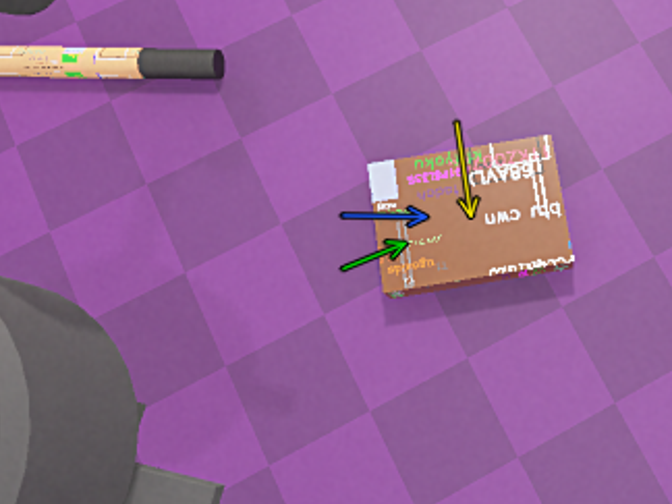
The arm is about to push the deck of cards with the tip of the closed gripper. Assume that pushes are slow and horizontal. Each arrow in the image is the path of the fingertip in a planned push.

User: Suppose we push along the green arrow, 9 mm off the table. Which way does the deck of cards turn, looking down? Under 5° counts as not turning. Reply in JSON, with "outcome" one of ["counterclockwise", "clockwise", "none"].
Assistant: {"outcome": "none"}

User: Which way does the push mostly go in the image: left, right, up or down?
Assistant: right
